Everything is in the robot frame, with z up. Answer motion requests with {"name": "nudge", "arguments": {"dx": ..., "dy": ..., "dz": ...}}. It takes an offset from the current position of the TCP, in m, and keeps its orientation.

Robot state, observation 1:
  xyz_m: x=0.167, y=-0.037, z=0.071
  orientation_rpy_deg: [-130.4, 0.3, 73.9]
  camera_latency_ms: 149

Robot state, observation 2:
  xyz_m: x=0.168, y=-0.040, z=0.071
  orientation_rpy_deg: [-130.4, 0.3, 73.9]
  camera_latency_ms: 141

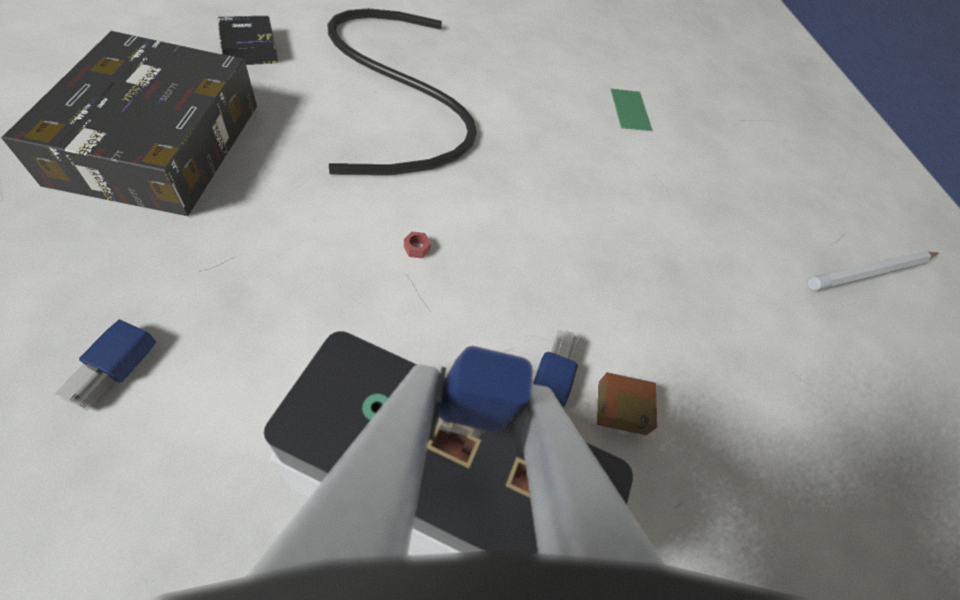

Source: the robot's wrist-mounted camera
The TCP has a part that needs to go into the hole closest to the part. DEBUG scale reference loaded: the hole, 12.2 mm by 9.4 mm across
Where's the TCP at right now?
x=0.168, y=-0.040, z=0.071

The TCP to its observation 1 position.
{"name": "nudge", "arguments": {"dx": -0.001, "dy": 0.003, "dz": 0.000}}
